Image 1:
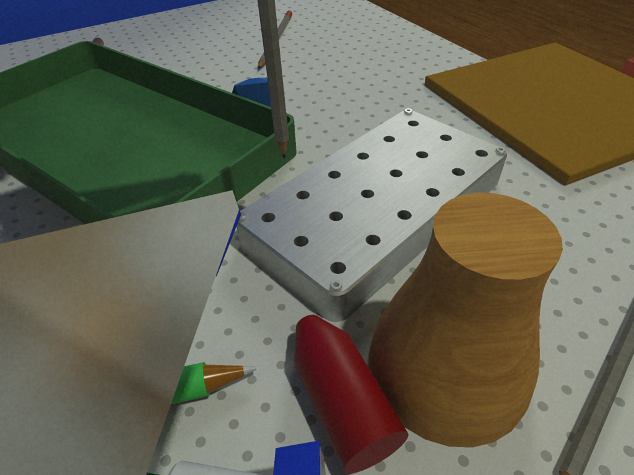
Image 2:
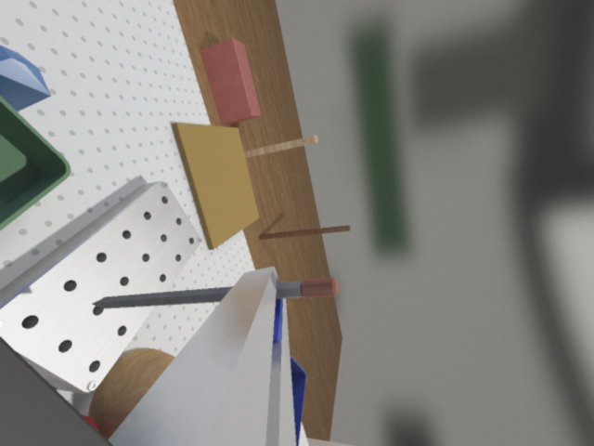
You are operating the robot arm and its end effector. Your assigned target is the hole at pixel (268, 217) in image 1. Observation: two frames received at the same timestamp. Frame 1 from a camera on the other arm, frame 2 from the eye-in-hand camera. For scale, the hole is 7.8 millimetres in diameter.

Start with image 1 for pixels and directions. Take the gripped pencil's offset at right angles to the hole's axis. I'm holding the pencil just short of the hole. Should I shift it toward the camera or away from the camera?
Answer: I should shift it toward the camera.
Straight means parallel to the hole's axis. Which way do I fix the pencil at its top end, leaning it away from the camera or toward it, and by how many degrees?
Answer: Toward the camera, 2°
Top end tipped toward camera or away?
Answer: away
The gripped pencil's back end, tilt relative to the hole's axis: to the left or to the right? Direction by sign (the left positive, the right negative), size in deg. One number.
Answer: 1
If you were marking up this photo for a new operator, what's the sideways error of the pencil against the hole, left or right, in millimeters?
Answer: Right, 12 mm
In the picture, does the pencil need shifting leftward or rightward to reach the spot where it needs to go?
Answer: It needs shifting leftward.
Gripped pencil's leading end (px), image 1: (284, 158)
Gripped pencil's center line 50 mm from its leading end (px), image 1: (272, 59)
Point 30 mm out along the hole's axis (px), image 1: (261, 173)
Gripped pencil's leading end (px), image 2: (92, 303)
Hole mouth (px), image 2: (30, 321)
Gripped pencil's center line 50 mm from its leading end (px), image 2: (157, 299)
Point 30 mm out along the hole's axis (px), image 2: (64, 322)
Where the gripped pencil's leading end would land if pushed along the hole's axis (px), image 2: (54, 304)
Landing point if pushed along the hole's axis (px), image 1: (289, 207)
